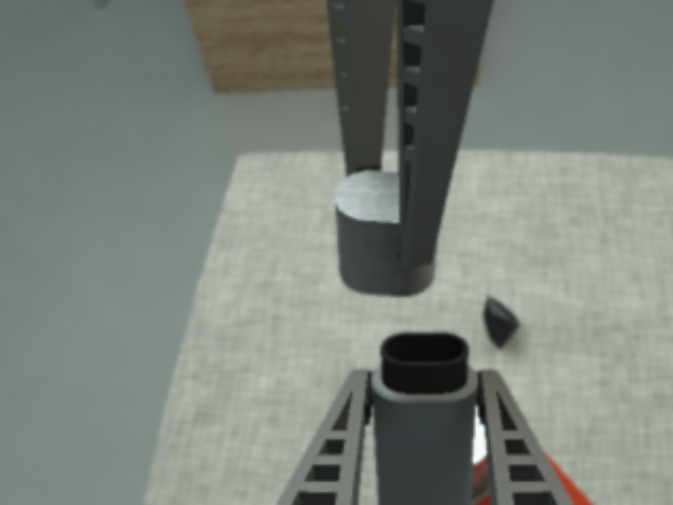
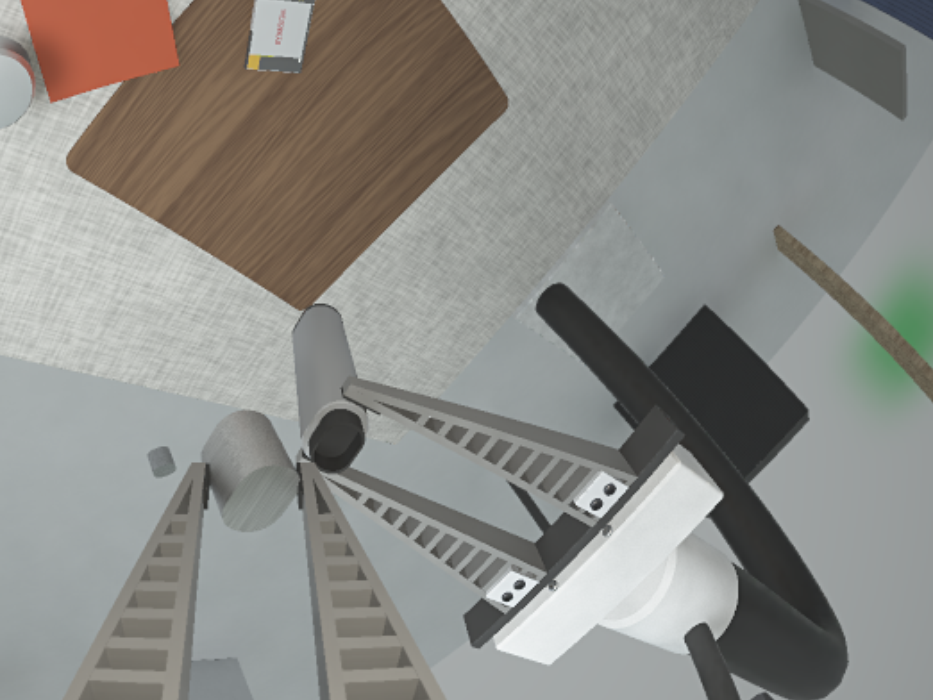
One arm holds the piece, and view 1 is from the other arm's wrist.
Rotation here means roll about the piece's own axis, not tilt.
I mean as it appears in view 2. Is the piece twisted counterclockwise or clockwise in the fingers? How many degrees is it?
31.2° clockwise
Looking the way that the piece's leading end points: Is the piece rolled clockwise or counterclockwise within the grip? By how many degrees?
31.2° clockwise
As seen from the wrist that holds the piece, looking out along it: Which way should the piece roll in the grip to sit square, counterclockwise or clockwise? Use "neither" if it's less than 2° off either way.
counterclockwise
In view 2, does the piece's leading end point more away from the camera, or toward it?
away
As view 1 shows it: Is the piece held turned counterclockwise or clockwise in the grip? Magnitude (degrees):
31.2° clockwise
